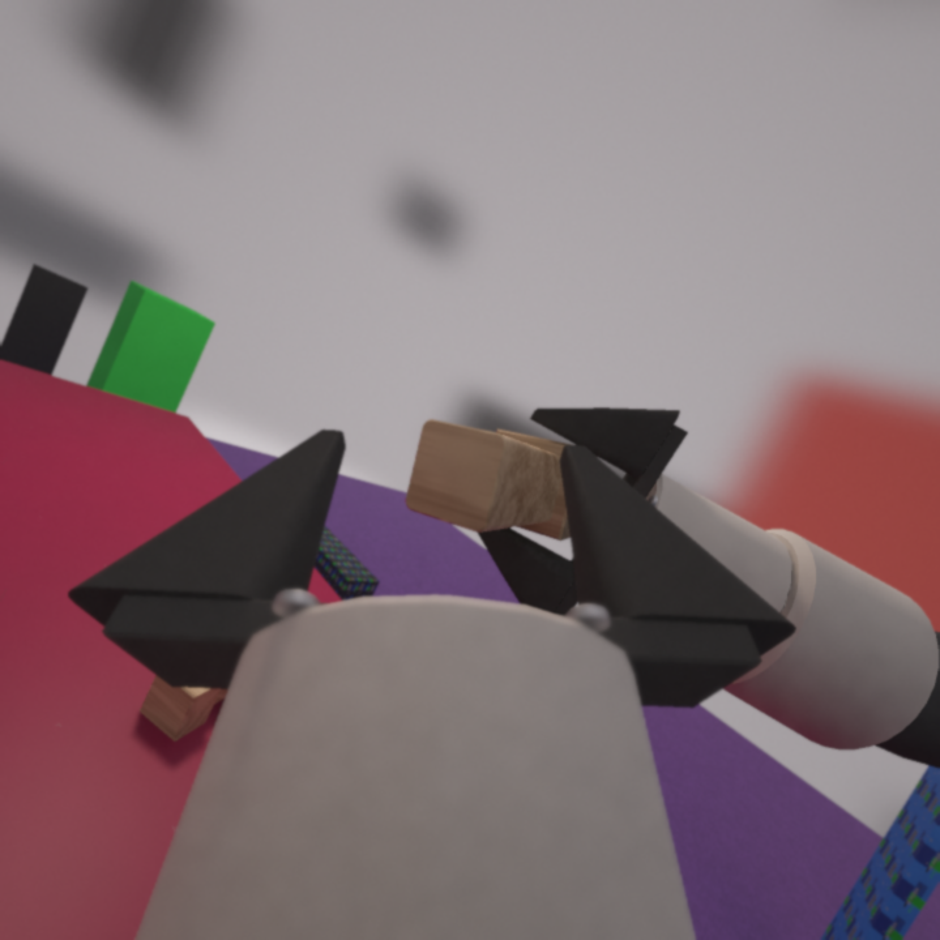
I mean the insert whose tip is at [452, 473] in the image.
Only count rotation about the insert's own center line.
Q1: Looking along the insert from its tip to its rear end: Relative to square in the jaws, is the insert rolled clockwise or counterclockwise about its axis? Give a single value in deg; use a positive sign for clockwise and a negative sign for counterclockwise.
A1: -17

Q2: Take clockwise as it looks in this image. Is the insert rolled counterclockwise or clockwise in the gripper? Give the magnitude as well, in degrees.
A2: 17° counterclockwise

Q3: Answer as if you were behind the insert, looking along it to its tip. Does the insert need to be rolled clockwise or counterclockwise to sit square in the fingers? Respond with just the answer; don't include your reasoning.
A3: Counterclockwise
